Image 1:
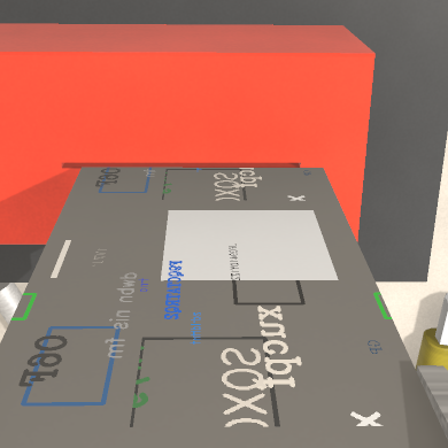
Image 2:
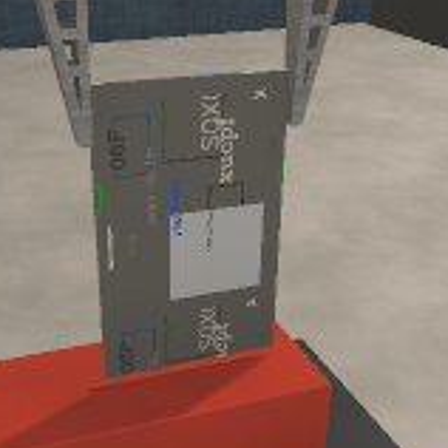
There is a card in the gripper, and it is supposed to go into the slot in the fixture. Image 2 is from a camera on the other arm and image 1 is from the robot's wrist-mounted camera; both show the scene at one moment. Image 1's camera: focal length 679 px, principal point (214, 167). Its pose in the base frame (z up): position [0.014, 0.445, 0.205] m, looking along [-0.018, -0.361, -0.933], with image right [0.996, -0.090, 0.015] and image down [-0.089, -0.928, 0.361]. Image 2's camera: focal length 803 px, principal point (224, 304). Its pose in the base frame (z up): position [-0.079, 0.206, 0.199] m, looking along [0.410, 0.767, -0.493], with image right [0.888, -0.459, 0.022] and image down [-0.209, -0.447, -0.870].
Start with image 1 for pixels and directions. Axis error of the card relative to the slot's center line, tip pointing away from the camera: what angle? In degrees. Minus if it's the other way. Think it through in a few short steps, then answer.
If it were straight, the card would be seen about 21° from end-on
It's seen about 21° from end-on
Its tail end leans 21 - 21 = 0°
Final answer: 0

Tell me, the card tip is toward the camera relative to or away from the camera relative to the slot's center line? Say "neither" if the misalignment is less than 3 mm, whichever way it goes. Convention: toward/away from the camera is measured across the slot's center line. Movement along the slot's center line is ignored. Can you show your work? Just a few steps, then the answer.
Image 1: tip at (202, 169), slot at (181, 165)
Image 2: tip at (191, 361), slot at (176, 373)
Let g be the gap along the axis, d the offset away from image 1's camera, and s the offset to the right in image 1
s ≈ 4.9 mm
In image 1 it looks 0.4 mm out along the axis: 0.36 g + 0.93 d - 0.04 s = 0.4
In image 2 it looks 3.5 mm out along the axis: 0.82 g - 0.54 d + 0.16 s = 3.5
Solving: g = 3.0 mm, d = -0.5 mm
Final answer: neither

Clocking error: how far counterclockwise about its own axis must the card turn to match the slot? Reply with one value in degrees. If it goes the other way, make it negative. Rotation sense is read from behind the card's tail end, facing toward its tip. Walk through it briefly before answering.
Across its tip, its midline runs from (88, 168) to (316, 169)
Matched to the slot, that would run from (88, 168) to (316, 169)
So it's rolled about 0°
Final answer: 0

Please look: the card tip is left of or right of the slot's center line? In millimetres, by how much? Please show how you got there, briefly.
Tip at (202, 169), slot at (181, 165)
Gap along the axis ≈ 3.0 mm
Pushed straight in, it lands at (202, 164)
Its miss has a component of 21.4 px right
Scale that way ≈ 4.39 px/mm
Offset = 21.4 / 4.39 = 4.9 mm
Final answer: 4.9 mm right

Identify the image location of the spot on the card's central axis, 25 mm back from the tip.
(202, 216)

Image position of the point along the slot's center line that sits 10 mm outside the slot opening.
(180, 182)

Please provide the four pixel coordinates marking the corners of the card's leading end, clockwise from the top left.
(88, 166), (317, 167), (316, 171), (88, 170)

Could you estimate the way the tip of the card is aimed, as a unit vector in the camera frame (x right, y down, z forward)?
[-0.02, -0.36, 0.93]

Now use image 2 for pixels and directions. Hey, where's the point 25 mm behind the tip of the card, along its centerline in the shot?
(191, 289)

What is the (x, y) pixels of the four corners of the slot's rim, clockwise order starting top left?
(90, 389), (255, 355), (256, 358), (92, 391)

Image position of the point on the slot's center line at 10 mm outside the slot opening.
(176, 345)

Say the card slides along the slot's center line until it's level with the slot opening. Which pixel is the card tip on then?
(191, 369)

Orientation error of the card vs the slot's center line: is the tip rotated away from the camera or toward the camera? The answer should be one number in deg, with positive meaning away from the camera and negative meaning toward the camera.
0

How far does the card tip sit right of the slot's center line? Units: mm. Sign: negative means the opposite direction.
4.5

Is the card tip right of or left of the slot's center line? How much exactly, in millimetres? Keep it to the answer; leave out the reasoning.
4.5 mm right
